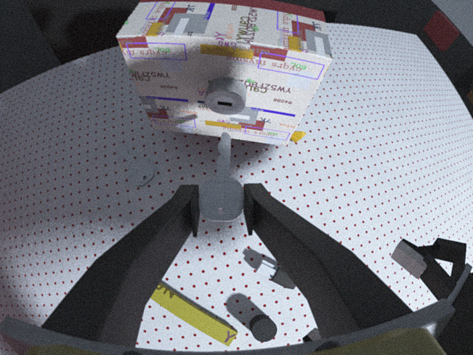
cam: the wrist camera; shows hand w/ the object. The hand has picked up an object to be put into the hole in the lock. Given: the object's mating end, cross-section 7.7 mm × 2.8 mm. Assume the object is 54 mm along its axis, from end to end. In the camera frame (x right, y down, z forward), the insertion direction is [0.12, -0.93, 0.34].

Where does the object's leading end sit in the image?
[224, 133]

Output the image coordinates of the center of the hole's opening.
[224, 103]

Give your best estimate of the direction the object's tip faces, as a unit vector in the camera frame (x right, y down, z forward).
[0.03, -0.95, 0.32]

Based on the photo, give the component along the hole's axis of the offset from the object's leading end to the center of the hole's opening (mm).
11.1

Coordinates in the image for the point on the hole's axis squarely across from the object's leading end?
[222, 119]

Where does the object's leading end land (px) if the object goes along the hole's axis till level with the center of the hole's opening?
[227, 118]

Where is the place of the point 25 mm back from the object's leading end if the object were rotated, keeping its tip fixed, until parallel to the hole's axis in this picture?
[218, 170]

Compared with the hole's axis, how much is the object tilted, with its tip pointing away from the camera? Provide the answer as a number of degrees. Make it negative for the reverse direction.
-1

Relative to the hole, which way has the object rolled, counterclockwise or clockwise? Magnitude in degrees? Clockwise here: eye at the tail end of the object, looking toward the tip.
Can't tell exactly from this view: probably between 17 deg clockwise and 14 deg counterclockwise. A closer look or another angle would help.

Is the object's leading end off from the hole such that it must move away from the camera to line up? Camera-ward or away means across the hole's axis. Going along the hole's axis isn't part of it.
no

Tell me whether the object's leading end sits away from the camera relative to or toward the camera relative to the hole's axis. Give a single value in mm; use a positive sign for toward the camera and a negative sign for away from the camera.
-15.2

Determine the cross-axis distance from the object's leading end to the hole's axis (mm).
15.5
